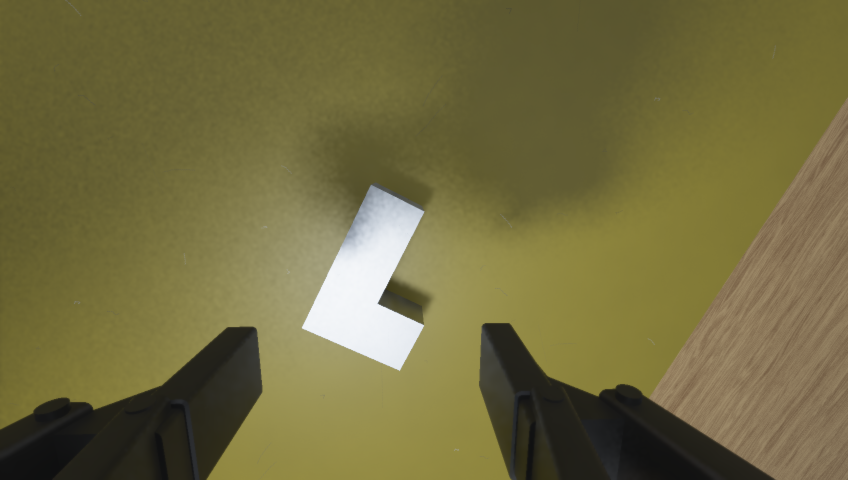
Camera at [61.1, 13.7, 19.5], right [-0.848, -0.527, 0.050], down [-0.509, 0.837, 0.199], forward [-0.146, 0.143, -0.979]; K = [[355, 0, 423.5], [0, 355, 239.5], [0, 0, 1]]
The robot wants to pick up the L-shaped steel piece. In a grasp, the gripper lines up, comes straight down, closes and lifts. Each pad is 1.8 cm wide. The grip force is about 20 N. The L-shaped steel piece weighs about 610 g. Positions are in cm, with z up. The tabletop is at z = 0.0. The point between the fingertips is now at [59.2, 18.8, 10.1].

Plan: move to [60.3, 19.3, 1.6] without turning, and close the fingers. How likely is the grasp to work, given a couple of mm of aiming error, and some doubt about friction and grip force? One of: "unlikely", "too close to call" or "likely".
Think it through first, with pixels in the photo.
Open fingertips: [301, 270] and [423, 269]
Their height above the table: 1.6 cm
Way in: clear.
The fingers overlap it by 1.0 cm from their tips.
Width at the pads: 4.0 cm
Once gripped, the pads press on it head-on.
Weight: about 610 g
Center of mass: [371, 280], 0.8 cm horizontally from the middle of where it's gripped
The pads can hold that.
Answer: likely
